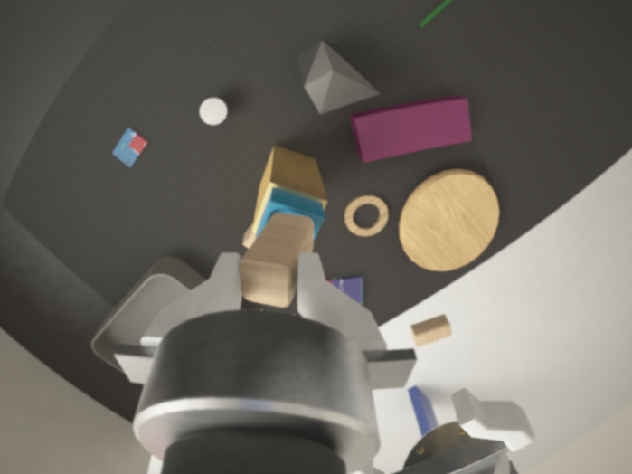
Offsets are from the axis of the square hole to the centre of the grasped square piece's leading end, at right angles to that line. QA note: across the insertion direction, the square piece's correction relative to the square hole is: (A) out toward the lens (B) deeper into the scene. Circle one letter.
B
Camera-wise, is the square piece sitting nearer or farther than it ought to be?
nearer
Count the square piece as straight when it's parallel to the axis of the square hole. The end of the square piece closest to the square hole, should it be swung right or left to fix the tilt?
It should be swung left.
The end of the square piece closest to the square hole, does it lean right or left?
It leans right.
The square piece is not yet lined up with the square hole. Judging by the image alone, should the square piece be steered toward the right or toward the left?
Toward the left
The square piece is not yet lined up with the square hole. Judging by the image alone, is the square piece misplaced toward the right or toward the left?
Toward the right
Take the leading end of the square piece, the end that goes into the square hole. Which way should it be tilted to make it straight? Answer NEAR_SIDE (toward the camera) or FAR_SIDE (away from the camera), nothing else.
NEAR_SIDE
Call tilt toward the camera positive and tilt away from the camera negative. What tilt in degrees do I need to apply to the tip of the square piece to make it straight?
+3°
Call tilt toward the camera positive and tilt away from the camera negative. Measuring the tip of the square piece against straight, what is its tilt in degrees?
-3°
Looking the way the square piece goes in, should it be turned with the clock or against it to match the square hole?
With it
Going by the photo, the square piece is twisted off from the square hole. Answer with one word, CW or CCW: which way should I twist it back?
CW
